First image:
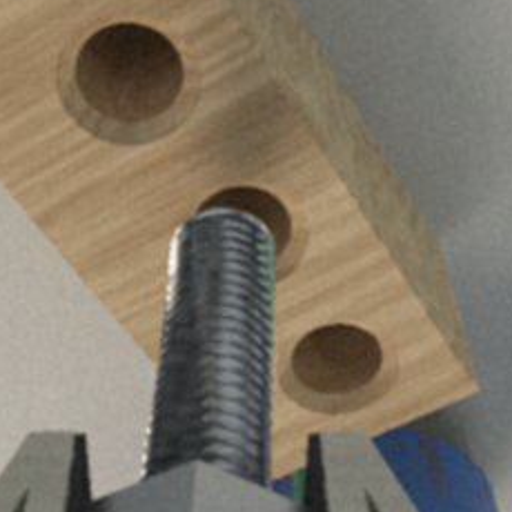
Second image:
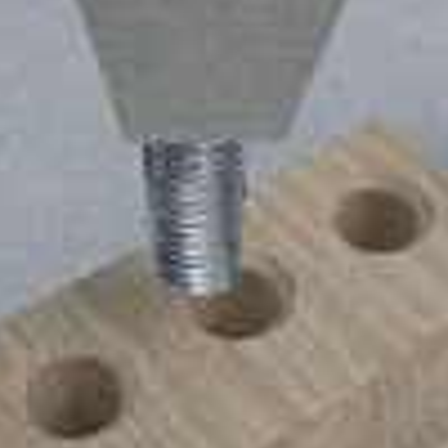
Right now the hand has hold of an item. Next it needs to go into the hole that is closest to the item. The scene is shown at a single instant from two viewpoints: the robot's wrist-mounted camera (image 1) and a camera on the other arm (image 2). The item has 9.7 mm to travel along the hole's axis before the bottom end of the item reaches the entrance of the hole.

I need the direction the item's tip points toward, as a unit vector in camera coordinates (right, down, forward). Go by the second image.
[-0.08, 0.57, 0.82]

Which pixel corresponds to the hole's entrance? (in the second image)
[234, 293]

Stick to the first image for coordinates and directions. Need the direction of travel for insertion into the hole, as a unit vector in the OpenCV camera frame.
[0.00, -0.59, 0.81]

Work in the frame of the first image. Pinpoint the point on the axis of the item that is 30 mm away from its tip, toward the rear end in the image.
[209, 434]

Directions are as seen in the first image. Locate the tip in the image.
[224, 248]

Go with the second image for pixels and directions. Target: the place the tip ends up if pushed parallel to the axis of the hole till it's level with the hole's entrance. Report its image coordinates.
[197, 309]

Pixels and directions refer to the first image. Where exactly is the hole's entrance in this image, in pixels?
[242, 237]

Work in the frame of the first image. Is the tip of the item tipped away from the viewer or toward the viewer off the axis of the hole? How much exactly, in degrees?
Toward, 1°

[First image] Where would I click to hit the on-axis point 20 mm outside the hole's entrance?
[246, 339]

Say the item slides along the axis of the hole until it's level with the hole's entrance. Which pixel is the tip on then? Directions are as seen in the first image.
[223, 203]

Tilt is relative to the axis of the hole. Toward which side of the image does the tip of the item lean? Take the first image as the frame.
Right

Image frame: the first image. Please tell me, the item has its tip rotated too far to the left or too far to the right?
Too far to the right.

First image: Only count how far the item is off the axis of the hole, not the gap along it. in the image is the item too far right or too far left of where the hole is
too far left

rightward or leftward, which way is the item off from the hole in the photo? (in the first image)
leftward

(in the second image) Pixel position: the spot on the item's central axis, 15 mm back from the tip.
[195, 182]

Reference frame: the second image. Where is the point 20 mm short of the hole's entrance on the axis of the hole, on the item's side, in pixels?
[233, 188]

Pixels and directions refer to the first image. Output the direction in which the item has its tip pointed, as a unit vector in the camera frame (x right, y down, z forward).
[0.06, -0.61, 0.79]

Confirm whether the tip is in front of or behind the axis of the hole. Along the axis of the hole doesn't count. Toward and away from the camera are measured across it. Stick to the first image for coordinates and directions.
In front

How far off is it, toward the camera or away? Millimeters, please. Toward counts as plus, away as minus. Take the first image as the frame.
+5.1 mm

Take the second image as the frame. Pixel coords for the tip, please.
[195, 261]

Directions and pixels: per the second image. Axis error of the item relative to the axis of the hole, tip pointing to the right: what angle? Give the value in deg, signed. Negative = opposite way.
-2

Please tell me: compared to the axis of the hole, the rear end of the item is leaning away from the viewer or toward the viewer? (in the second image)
Toward

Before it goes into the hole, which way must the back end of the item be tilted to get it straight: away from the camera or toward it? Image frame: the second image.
The back end must be tilted 3° away from the camera.
